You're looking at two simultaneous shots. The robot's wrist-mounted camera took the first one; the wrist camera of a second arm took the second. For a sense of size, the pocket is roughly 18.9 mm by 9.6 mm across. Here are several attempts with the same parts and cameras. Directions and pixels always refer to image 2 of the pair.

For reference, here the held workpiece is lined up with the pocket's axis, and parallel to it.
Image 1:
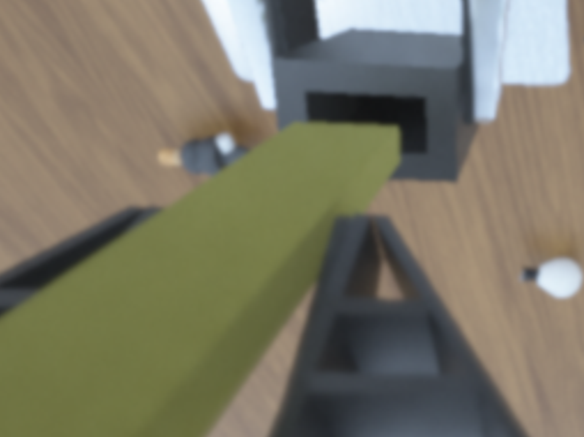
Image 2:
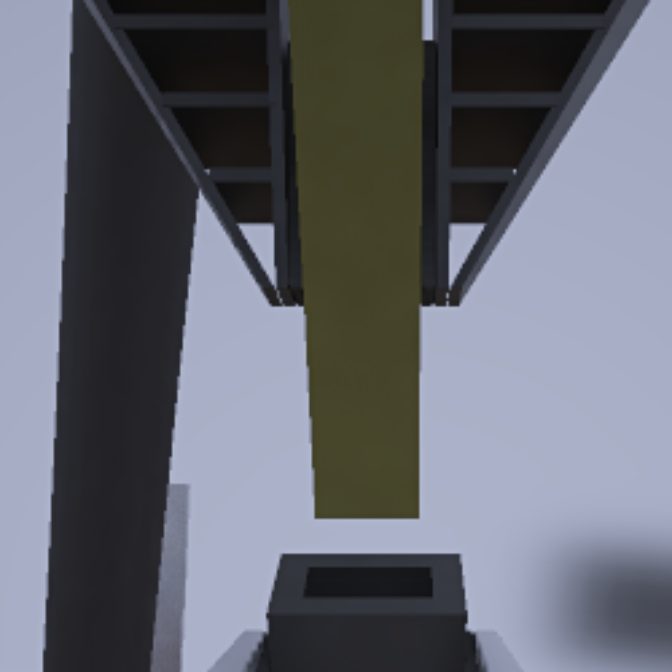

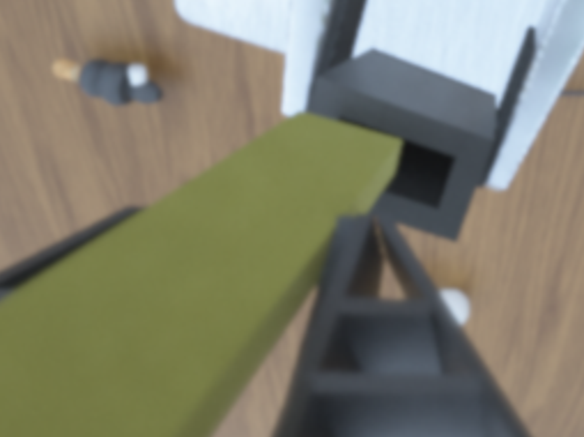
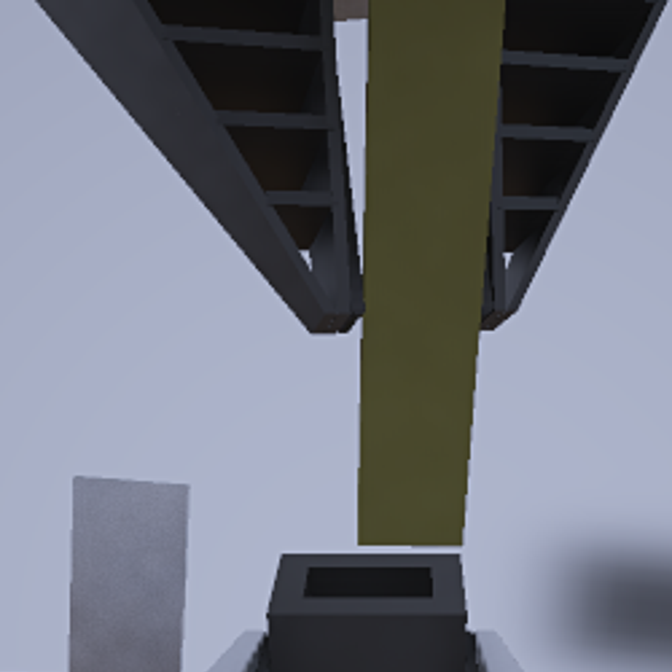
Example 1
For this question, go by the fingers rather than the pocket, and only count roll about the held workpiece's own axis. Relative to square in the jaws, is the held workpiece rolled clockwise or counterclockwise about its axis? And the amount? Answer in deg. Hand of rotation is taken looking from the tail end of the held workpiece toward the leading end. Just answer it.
Clockwise, 14 deg
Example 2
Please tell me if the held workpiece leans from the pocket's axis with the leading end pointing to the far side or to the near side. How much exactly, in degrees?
Near side, 3 deg
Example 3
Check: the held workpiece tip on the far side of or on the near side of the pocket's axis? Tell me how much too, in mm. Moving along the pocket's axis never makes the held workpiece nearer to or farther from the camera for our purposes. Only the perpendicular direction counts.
Near side, 4.0 mm

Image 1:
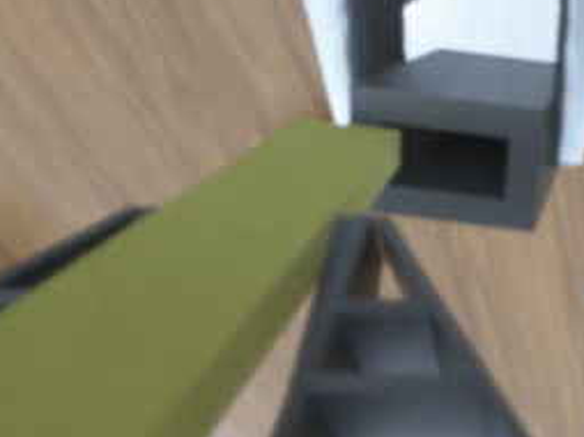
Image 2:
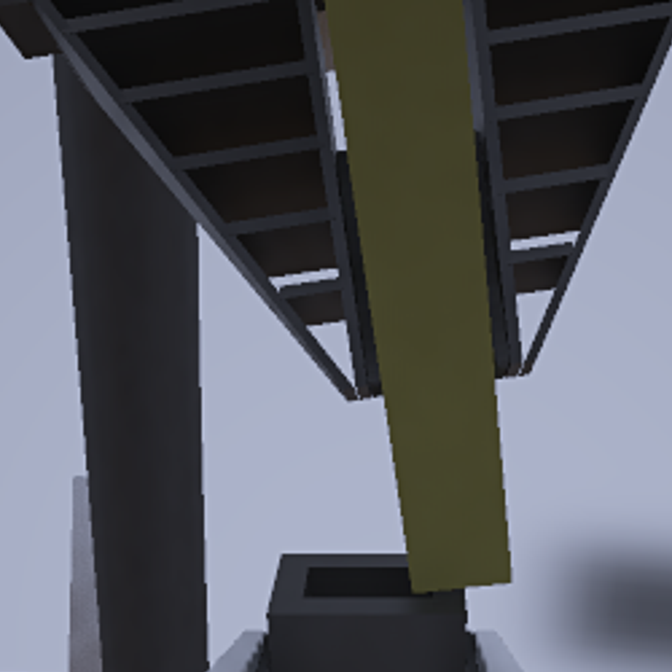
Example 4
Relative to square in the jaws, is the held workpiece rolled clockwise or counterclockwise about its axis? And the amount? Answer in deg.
Clockwise, 5 deg
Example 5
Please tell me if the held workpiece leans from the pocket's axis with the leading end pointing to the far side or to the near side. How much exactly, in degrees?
0 deg
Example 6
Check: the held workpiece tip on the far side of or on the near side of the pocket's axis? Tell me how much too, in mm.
Near side, 1.2 mm

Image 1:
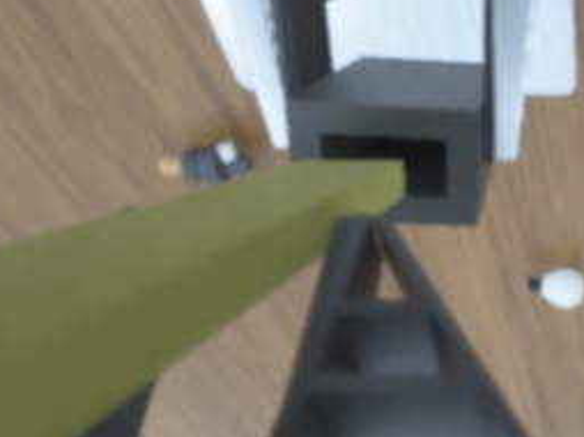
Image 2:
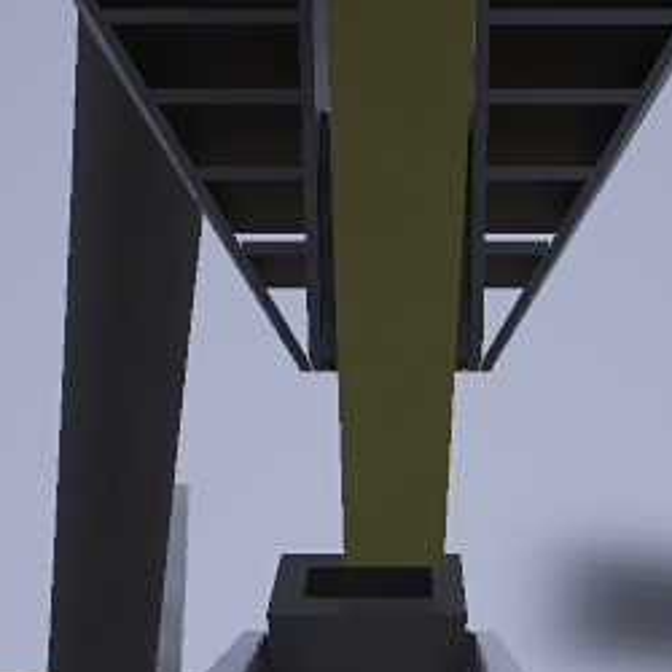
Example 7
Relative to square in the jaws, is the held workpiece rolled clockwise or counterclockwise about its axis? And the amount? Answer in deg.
Counterclockwise, 2 deg
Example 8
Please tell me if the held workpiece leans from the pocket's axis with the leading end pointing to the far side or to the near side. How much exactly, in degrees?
Far side, 11 deg
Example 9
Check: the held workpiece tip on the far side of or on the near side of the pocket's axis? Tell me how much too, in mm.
Far side, 0.7 mm

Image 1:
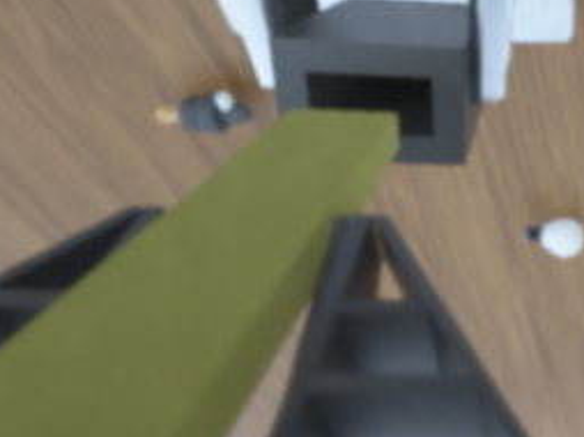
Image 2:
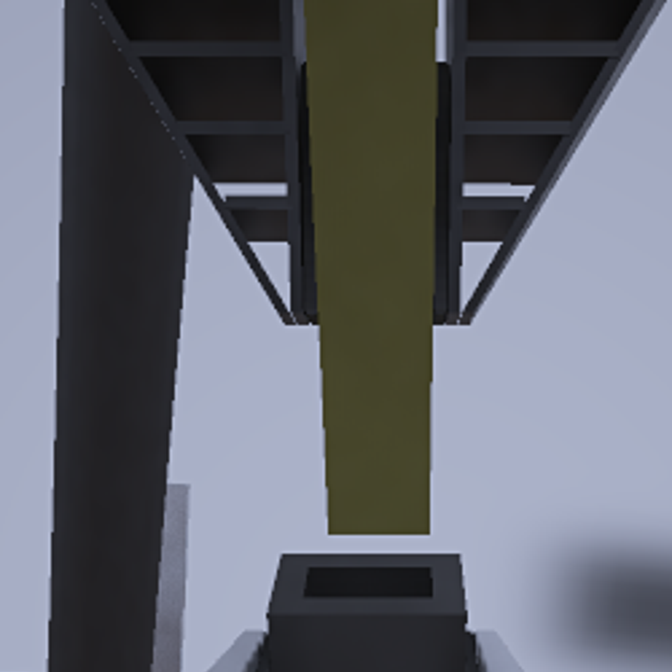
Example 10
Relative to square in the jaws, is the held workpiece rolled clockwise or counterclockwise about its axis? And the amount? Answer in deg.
0 deg
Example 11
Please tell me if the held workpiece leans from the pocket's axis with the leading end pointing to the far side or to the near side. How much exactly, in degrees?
0 deg
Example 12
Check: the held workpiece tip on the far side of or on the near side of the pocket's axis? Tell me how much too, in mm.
Far side, 1.1 mm
